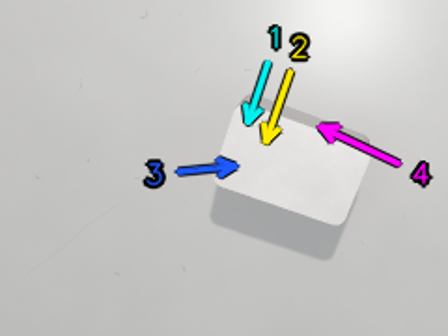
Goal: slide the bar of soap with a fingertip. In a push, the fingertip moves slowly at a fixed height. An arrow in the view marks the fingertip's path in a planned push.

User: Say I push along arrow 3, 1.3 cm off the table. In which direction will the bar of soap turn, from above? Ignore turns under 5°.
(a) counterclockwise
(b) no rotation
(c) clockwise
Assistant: b
